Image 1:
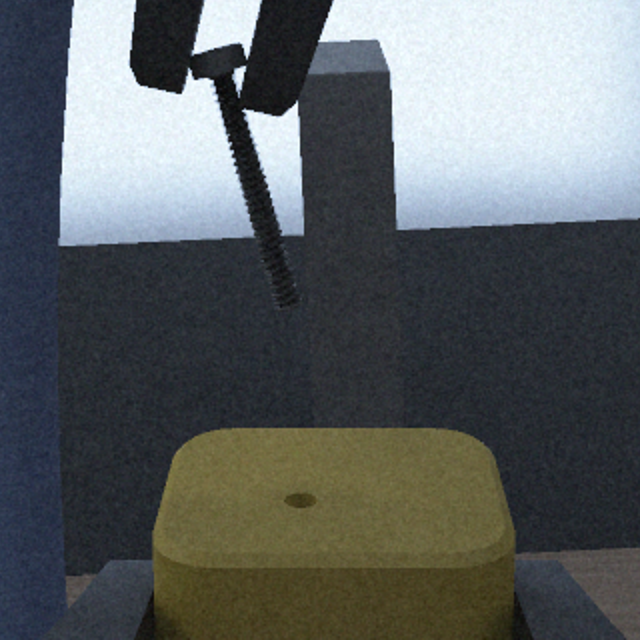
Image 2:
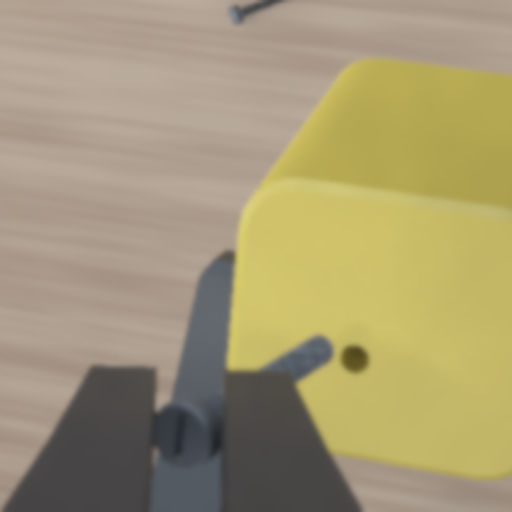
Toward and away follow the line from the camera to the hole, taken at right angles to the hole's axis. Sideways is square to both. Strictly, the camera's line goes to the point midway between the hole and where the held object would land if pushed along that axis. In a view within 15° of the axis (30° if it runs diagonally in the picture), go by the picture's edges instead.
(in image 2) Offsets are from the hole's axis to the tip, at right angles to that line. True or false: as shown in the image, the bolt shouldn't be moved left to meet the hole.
True
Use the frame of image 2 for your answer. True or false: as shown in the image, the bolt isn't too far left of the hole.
False
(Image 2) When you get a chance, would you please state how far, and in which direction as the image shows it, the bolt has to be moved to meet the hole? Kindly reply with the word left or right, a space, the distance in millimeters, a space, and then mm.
right 3.5 mm
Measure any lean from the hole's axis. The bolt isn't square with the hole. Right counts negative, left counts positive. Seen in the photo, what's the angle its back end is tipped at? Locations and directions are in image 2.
16°
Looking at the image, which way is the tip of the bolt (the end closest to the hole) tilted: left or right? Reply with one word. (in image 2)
right
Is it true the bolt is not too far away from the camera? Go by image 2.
Yes
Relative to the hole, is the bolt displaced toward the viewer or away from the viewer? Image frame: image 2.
Toward the viewer
